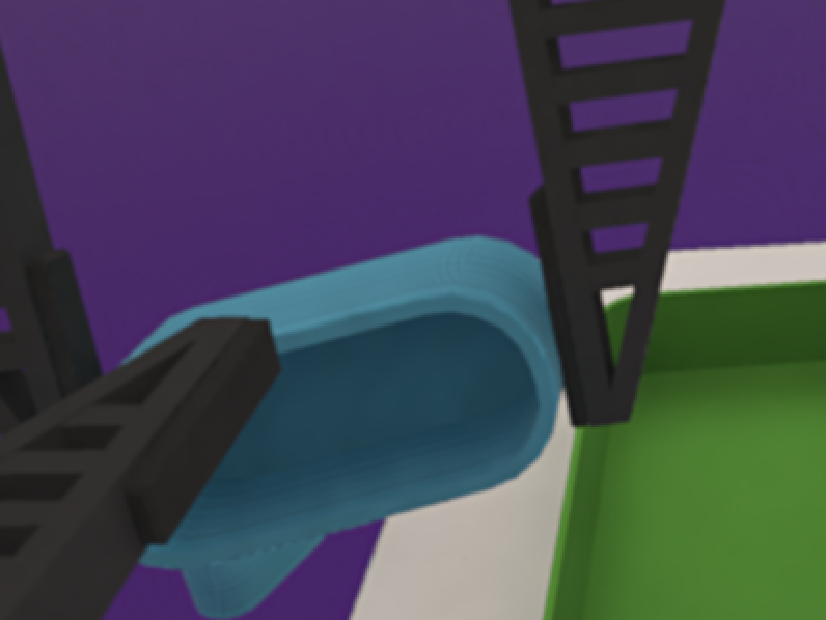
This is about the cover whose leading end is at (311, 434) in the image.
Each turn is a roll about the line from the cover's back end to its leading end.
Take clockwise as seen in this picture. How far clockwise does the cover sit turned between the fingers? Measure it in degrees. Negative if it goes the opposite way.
-7
